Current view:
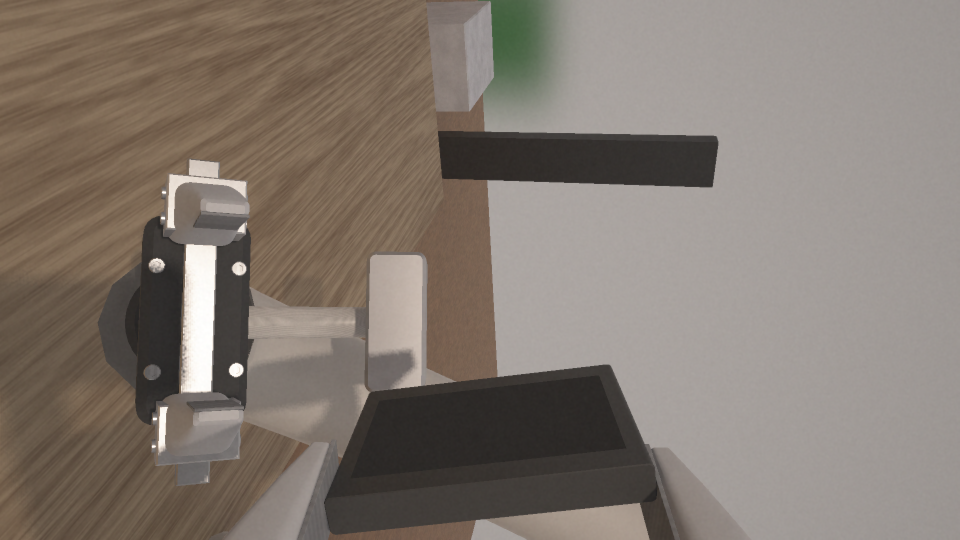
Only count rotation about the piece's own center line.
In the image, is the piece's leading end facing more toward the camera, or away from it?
Away

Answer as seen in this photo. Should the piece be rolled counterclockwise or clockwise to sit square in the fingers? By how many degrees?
Clockwise, 8 degrees

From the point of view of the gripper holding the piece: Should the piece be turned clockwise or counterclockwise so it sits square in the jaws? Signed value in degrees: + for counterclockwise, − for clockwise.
-8
